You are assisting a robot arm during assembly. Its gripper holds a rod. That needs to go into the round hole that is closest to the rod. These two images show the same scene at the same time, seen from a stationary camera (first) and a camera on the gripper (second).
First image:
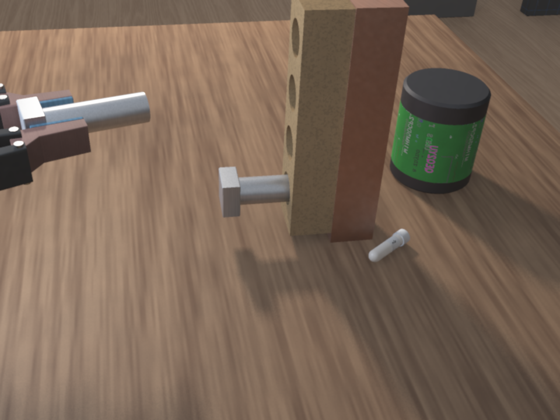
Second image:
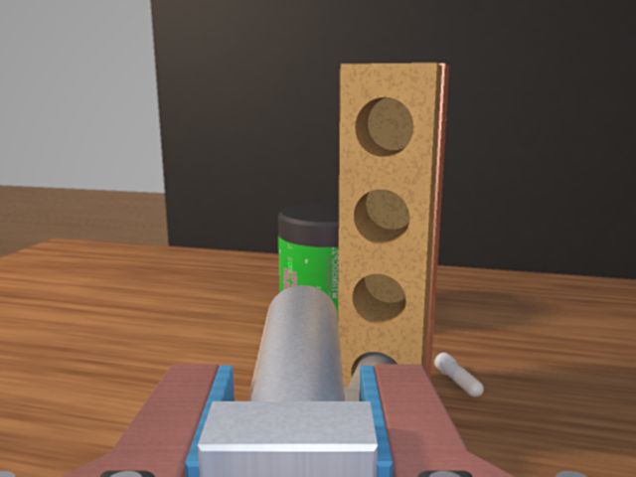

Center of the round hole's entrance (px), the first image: [292, 93]
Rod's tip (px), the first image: [145, 107]
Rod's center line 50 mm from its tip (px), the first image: [57, 122]
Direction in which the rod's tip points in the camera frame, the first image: [0.90, -0.23, 0.38]
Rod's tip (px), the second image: [302, 318]
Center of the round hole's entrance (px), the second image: [381, 217]
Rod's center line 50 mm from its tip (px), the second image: [294, 440]
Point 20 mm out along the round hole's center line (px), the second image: [371, 229]
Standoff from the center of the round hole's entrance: 85 mm
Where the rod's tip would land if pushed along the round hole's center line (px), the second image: [368, 234]
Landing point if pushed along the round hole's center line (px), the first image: [290, 100]

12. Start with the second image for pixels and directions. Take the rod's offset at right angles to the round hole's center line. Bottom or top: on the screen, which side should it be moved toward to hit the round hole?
top

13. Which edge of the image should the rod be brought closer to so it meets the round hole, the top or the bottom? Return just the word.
top

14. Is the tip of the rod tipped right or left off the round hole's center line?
Left

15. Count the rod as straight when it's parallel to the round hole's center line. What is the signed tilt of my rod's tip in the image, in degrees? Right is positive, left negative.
-16°
